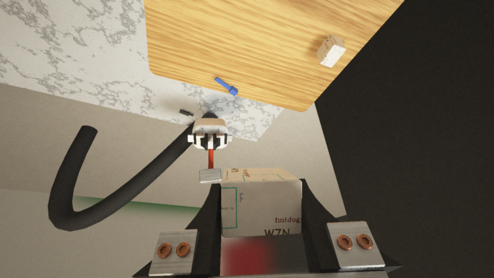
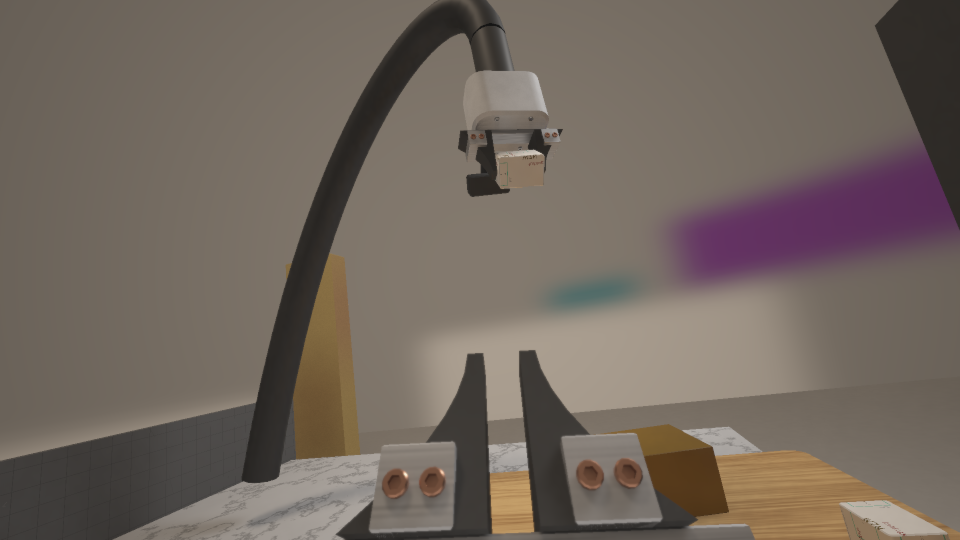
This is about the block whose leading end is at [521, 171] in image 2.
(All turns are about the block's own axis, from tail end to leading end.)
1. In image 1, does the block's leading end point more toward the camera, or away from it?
away
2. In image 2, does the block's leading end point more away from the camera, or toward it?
toward
